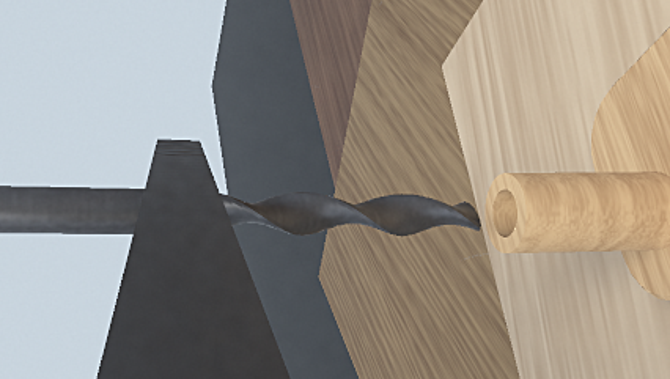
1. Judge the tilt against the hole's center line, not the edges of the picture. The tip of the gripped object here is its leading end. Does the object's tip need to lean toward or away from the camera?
It needs to lean toward the camera.
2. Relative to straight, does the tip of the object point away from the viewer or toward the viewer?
away
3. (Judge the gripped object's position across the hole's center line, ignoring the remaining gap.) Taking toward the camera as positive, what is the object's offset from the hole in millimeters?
-2.5 mm
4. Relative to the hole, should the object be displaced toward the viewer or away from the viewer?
Toward the viewer
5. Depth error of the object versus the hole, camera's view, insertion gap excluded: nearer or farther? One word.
farther
